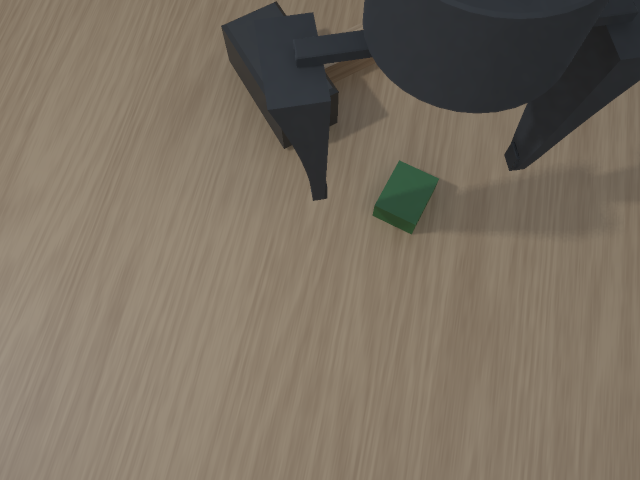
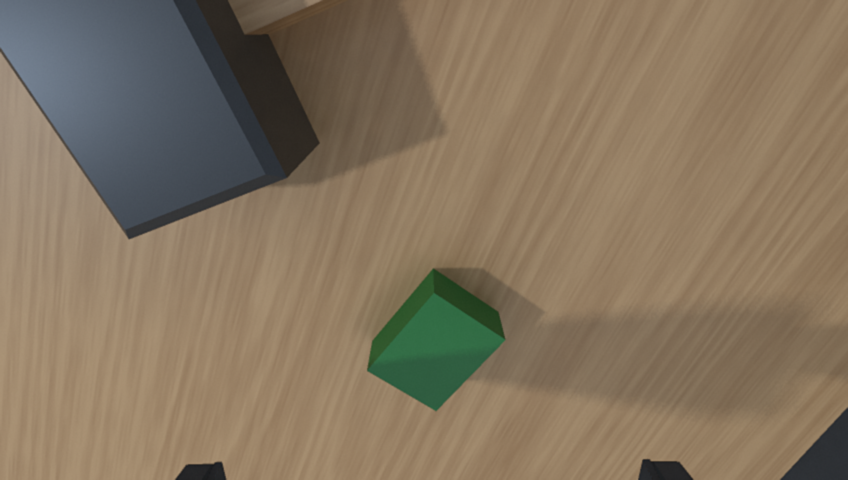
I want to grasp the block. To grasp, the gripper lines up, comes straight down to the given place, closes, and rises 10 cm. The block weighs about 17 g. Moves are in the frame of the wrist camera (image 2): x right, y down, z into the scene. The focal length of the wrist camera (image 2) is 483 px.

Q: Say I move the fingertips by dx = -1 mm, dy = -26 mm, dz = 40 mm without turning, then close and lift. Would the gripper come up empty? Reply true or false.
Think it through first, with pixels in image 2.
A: Open fingertips: [270, 344] and [583, 342]
Their height above the table: 10 mm
Way in: clear.
The fingers overlap it by 8 mm from their tips.
Width at the pads: 43 mm
Once gripped, the pads press on it about 10° from head-on.
Weight: about 17 g
Center of mass: [434, 340], 1 mm horizontally from the middle of where it's gripped
The pads can hold that.
Answer: false

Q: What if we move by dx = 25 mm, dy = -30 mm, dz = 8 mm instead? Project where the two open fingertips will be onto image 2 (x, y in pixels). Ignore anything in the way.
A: [325, 354] and [714, 351]
